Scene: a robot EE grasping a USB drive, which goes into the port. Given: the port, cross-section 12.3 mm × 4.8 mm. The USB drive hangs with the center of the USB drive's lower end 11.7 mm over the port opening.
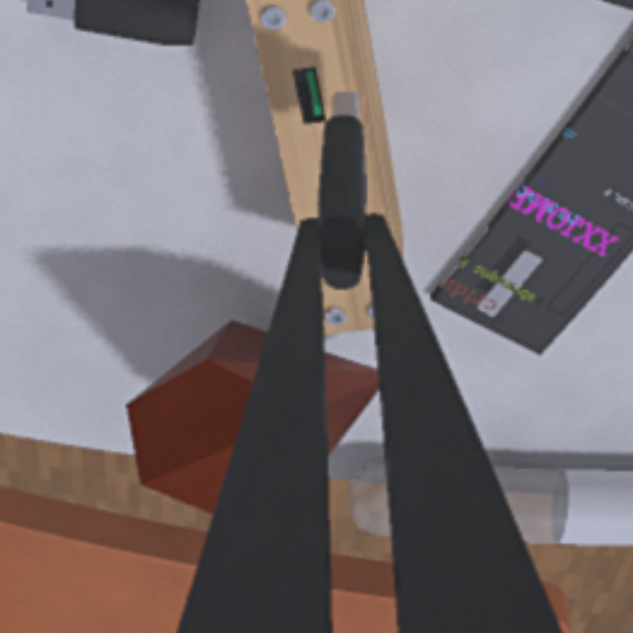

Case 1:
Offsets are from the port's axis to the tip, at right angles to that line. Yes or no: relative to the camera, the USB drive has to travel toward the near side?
No
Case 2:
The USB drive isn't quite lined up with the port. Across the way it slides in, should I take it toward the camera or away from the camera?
away
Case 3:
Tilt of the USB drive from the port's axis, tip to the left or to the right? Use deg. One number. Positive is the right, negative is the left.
-1
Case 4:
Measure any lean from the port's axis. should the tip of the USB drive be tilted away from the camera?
yes
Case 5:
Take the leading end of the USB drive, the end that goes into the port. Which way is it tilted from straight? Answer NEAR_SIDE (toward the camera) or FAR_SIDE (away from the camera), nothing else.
NEAR_SIDE
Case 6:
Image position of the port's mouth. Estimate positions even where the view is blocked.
(309, 96)
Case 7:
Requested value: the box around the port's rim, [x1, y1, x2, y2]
[291, 66, 326, 124]
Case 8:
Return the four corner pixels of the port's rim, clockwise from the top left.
(291, 69), (315, 66), (326, 121), (303, 124)
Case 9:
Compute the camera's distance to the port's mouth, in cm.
21.6 cm
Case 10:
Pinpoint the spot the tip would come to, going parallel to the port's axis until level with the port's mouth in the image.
(349, 91)
